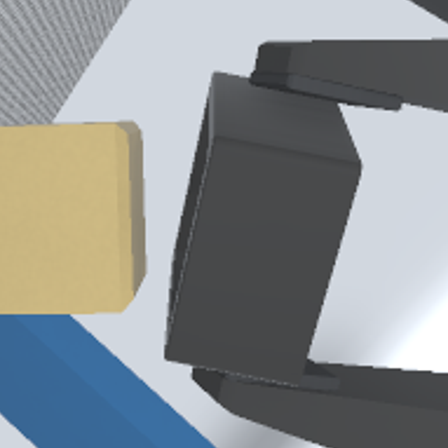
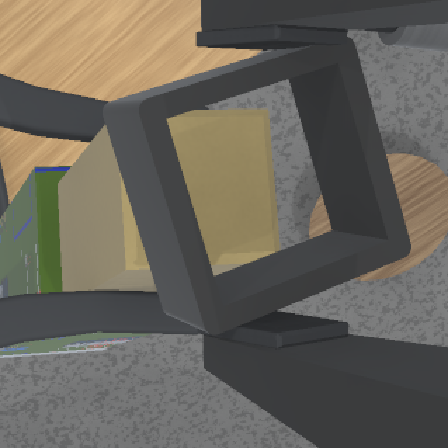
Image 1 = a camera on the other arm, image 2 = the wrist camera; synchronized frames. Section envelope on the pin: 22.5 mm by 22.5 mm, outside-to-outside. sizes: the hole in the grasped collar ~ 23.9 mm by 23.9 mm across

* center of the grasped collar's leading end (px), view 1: (189, 207)
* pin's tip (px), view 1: (138, 209)
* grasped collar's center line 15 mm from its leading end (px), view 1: (302, 229)
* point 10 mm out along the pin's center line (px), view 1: (216, 207)
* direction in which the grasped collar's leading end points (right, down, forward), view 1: [-0.98, -0.19, 0.02]
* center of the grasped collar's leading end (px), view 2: (233, 177)
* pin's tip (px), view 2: (202, 184)
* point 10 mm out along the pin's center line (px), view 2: (221, 171)
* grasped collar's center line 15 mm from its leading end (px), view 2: (276, 181)
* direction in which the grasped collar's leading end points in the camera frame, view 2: [-0.41, 0.00, 0.91]
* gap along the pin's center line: 6 mm
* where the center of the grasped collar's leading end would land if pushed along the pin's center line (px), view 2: (220, 185)
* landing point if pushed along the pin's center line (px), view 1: (139, 208)
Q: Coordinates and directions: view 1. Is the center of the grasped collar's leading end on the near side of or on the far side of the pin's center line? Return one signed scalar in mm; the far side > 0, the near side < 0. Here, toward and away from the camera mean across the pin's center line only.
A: +3
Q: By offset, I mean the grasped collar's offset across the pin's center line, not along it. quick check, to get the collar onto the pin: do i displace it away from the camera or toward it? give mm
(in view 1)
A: toward the camera, 3 mm
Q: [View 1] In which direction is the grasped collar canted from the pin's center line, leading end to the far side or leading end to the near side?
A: near side
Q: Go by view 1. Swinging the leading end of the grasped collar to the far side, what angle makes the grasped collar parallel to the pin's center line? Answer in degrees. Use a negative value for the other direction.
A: +6
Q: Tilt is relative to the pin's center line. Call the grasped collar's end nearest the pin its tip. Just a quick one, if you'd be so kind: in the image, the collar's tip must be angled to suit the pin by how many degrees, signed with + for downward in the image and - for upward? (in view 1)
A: +12°
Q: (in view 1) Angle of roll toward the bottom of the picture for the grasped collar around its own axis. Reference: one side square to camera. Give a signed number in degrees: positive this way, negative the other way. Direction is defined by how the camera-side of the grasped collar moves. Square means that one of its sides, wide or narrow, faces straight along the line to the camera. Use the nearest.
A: +23
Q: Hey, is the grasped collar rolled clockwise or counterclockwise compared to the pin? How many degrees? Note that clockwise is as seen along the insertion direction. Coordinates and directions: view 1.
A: counterclockwise, 17°
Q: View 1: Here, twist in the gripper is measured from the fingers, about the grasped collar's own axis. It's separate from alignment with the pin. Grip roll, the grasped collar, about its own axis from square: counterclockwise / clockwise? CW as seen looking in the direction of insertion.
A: counterclockwise
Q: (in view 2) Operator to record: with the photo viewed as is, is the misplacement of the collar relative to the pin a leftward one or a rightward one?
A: Rightward
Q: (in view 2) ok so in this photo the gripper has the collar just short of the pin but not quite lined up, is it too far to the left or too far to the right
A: too far to the right
